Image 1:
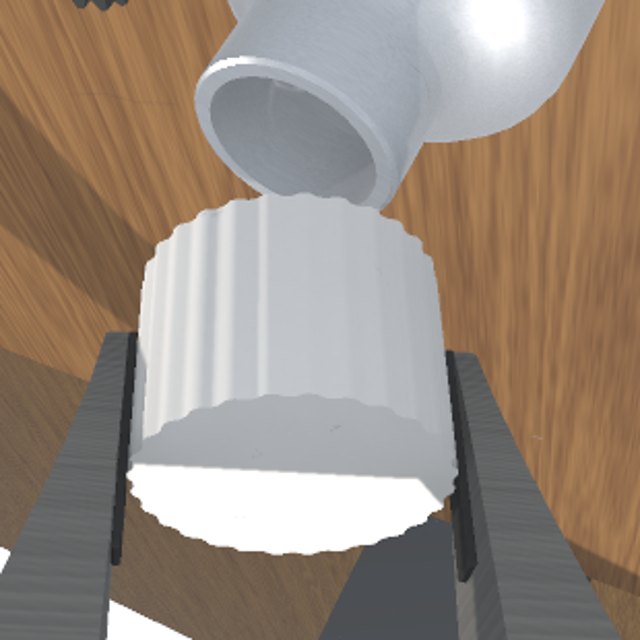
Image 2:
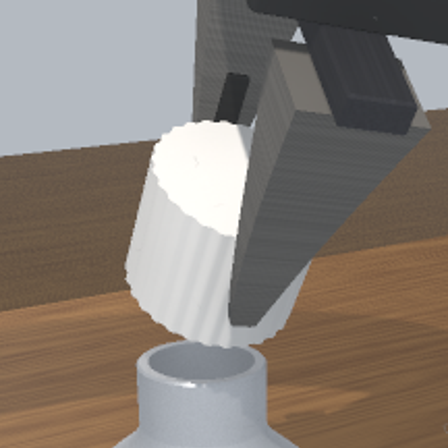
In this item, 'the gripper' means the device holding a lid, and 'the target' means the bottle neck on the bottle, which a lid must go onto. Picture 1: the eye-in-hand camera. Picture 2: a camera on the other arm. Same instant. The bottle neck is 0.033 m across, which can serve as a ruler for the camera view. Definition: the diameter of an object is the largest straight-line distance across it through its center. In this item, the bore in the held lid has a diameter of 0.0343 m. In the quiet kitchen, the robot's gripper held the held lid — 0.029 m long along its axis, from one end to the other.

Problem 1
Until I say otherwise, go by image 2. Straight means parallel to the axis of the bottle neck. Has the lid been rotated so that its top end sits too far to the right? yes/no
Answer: yes

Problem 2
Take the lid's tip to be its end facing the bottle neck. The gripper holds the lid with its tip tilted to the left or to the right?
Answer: The tip is tilted to the left.

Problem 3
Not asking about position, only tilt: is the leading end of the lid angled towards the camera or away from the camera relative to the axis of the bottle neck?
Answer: away

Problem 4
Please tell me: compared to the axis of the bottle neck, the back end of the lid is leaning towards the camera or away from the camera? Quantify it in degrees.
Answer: towards, 24.1°

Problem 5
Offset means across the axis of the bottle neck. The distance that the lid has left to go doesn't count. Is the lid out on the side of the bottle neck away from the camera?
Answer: No

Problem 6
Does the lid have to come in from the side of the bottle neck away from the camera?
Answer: No

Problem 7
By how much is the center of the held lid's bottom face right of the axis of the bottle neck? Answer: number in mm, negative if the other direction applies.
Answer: 2.2

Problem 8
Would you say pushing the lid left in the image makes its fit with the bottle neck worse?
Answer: No
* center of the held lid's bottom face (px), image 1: (288,292)
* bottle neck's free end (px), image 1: (291,146)
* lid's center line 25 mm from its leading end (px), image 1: (291,452)
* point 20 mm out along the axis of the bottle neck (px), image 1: (226,249)
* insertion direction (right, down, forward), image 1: [0.47, -0.78, 0.41]
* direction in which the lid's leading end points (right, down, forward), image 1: [0.02, -0.81, 0.59]
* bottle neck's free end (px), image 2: (201,360)
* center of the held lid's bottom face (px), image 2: (209,286)
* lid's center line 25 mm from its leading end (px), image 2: (237,197)
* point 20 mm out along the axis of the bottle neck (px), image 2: (199,280)
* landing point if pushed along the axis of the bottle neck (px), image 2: (210,375)
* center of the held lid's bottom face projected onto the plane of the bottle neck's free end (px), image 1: (356,177)
